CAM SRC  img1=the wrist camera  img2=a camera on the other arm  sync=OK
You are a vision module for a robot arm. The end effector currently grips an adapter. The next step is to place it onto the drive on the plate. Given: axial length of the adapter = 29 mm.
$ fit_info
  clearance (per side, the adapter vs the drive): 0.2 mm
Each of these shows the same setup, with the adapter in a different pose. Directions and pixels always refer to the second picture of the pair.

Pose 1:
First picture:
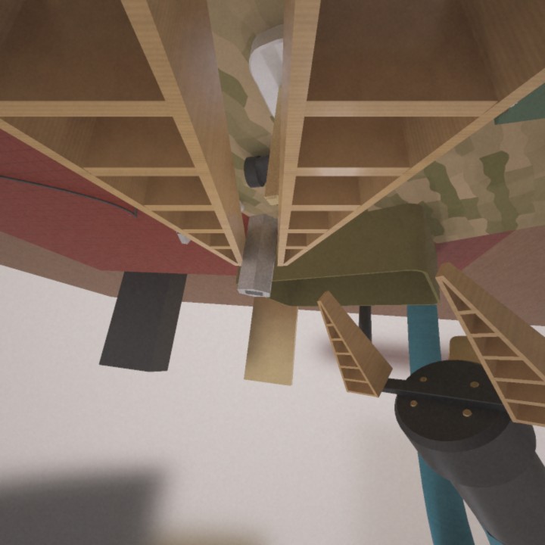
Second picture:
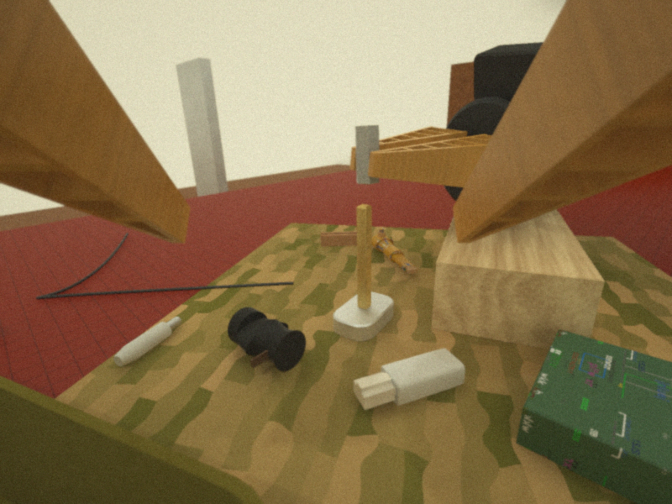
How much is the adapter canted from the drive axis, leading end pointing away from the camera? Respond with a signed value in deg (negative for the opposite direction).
-0.7
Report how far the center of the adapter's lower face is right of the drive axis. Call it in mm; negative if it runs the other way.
2
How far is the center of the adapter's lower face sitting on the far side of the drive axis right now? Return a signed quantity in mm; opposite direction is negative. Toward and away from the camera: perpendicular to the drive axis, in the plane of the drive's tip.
4
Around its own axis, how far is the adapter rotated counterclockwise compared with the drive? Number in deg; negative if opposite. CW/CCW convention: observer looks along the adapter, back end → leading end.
-23.5
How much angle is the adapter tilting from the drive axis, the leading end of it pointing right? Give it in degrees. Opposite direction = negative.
1.1

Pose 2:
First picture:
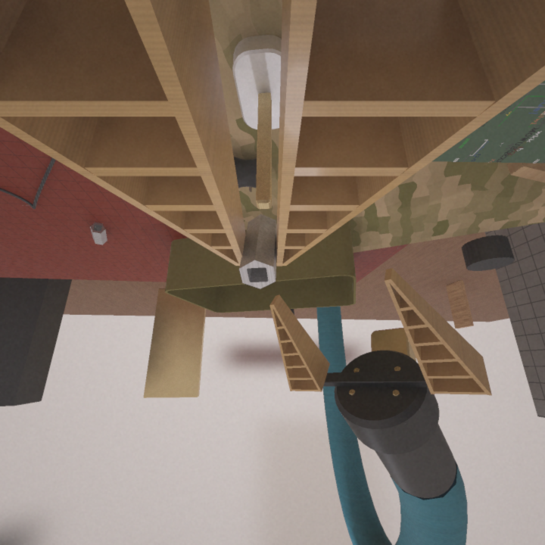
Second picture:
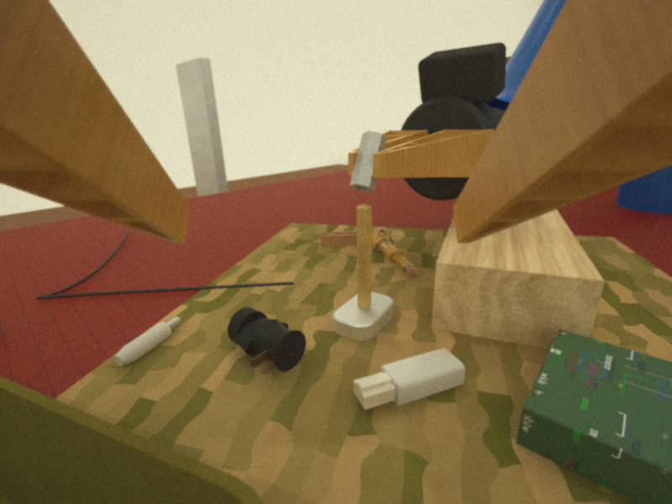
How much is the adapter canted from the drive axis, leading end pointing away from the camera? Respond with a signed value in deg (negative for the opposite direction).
-25.0
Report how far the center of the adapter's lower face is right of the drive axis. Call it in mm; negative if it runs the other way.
-1
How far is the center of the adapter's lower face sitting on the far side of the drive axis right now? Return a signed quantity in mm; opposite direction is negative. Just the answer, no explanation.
-1
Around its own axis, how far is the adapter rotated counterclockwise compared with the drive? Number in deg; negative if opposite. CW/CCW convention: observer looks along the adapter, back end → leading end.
1.6
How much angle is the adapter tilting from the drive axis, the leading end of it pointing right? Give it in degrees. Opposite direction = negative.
-13.8

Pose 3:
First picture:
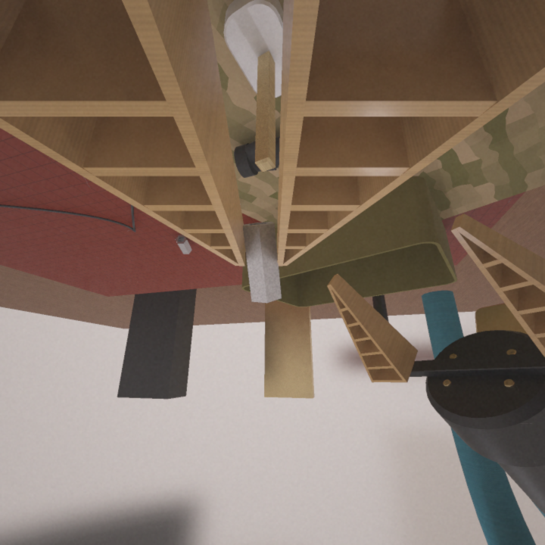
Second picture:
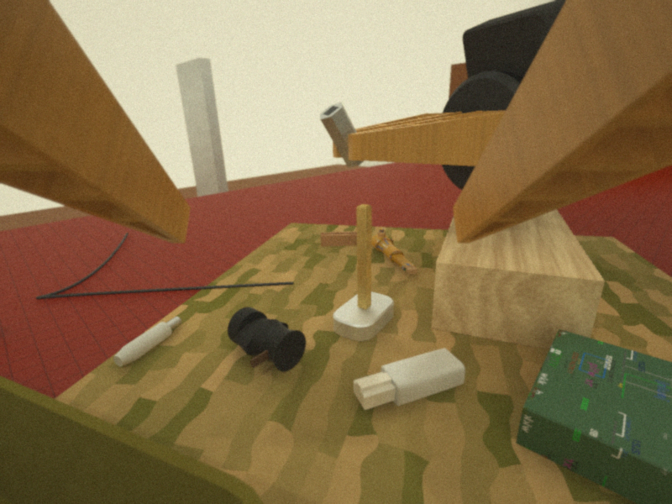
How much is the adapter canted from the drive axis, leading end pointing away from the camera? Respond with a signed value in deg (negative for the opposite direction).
24.7
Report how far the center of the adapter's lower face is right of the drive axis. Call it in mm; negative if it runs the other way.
-3
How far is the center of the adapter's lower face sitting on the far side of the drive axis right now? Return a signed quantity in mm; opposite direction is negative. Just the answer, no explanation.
1
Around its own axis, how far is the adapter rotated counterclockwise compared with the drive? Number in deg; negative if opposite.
-29.6
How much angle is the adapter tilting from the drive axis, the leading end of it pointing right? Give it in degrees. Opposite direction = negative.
25.0

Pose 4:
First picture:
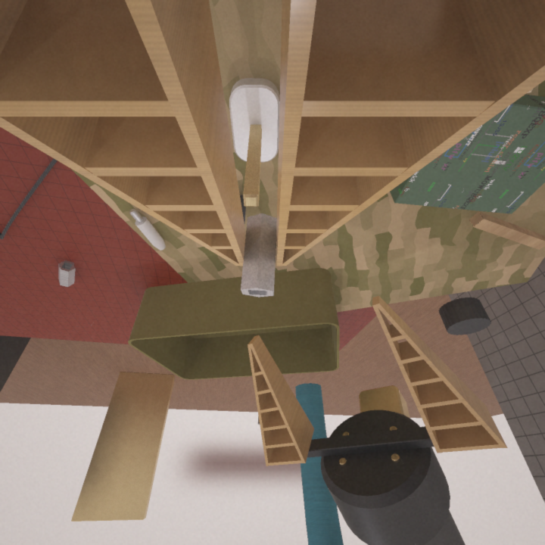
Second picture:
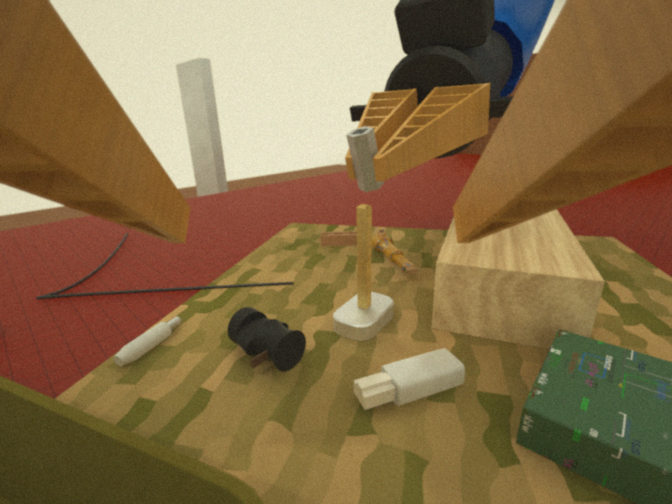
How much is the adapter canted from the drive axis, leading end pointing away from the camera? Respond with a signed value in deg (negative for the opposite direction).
15.0
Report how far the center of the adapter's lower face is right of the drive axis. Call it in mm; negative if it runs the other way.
4
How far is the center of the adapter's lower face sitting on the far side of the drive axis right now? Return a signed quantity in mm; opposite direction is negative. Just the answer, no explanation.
-3
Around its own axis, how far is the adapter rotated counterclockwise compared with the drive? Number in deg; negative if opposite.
0.4
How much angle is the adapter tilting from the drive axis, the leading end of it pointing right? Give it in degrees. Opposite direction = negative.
11.7
